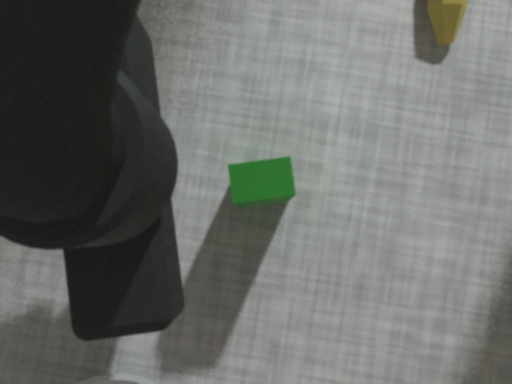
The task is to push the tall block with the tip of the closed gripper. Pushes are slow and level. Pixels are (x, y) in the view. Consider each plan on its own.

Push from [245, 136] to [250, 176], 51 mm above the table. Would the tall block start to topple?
Yes.

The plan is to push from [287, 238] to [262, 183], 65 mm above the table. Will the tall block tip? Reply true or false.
true
